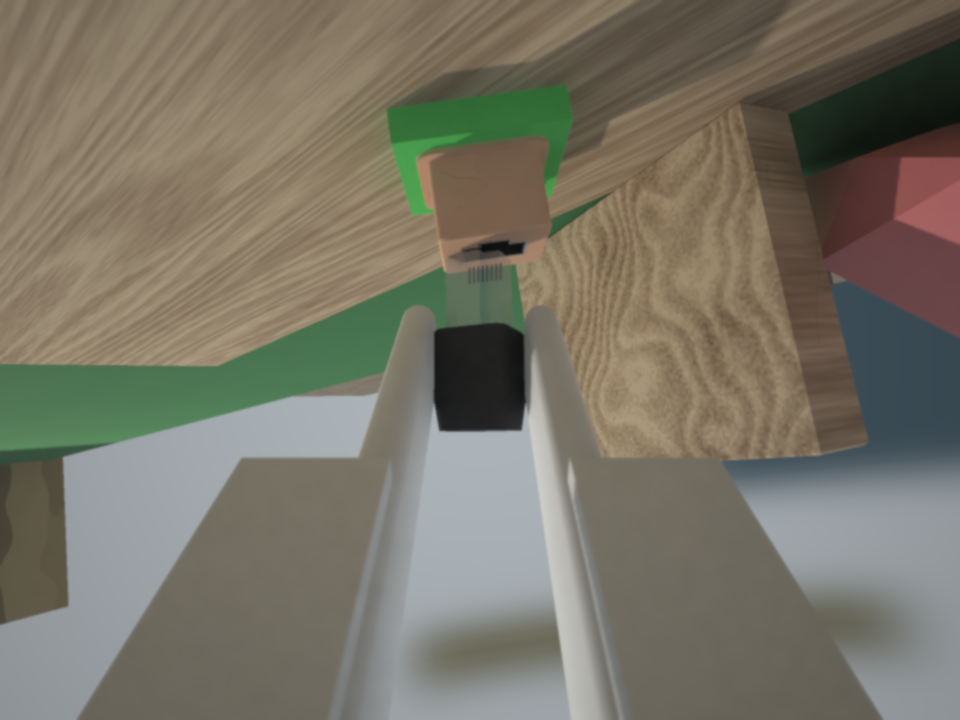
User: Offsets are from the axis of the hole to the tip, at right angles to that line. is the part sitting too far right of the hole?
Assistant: no
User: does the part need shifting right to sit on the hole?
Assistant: yes
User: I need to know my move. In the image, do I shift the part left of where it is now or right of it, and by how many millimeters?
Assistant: Right of it, 3.4 mm
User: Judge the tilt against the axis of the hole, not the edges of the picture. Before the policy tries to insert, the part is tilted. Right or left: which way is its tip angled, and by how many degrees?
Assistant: Right, 8 degrees
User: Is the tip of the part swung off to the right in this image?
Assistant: Yes.
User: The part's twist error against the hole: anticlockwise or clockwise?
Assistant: The twist error is anticlockwise.
